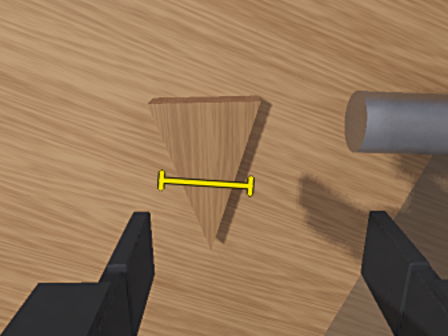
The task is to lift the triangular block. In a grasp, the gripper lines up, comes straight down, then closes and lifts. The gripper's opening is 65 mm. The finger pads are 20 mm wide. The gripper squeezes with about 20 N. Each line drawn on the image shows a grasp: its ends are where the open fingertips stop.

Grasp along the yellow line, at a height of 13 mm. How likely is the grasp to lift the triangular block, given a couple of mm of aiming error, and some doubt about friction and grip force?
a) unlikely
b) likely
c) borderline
b
